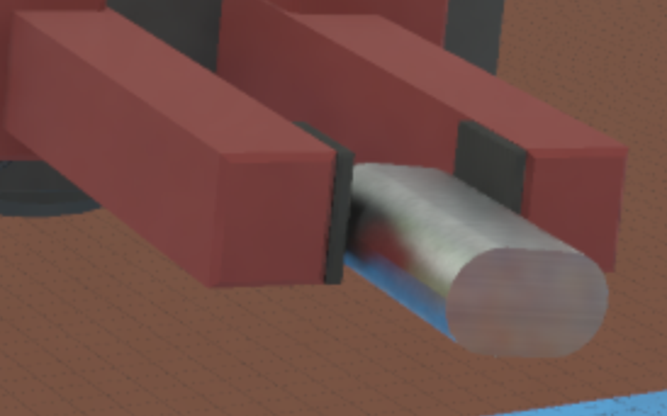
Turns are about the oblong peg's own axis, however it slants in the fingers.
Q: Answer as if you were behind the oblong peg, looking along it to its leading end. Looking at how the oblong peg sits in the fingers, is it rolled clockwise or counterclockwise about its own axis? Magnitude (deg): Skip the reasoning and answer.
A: Counterclockwise, 5°

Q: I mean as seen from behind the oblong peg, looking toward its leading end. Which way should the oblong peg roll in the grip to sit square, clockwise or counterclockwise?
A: Clockwise

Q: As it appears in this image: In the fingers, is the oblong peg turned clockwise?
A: Yes

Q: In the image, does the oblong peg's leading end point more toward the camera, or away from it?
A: Toward

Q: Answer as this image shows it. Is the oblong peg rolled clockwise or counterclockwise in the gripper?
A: Clockwise
